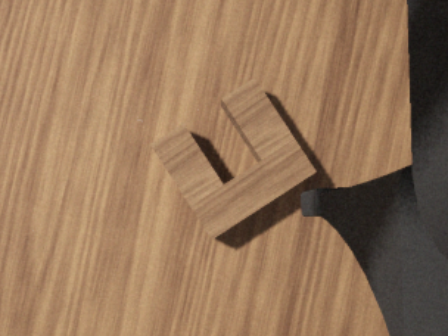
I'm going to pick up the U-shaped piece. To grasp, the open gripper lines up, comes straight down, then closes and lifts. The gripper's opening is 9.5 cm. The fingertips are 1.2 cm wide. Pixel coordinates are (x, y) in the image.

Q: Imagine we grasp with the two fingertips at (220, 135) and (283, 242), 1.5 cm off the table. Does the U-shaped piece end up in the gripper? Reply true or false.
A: true
